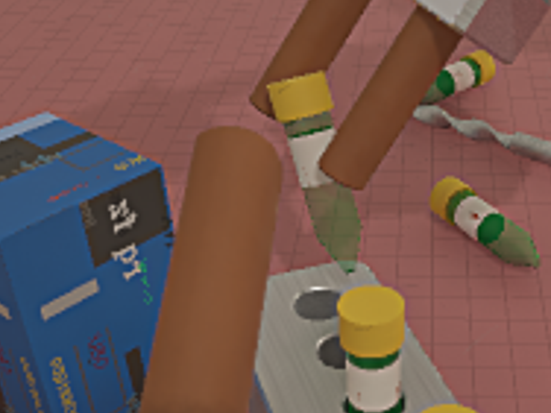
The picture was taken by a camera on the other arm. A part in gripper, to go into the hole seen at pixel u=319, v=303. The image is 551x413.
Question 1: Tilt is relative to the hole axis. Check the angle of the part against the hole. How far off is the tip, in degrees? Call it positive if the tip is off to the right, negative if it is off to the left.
+12.1°
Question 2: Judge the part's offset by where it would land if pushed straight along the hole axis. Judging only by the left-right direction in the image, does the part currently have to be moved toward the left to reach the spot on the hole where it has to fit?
Yes
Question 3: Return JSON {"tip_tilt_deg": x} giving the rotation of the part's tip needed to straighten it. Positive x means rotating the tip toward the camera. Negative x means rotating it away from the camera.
{"tip_tilt_deg": -20.6}
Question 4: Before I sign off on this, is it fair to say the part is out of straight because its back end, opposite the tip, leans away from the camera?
Yes
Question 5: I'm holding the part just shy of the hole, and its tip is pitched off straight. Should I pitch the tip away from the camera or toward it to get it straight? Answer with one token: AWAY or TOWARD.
AWAY
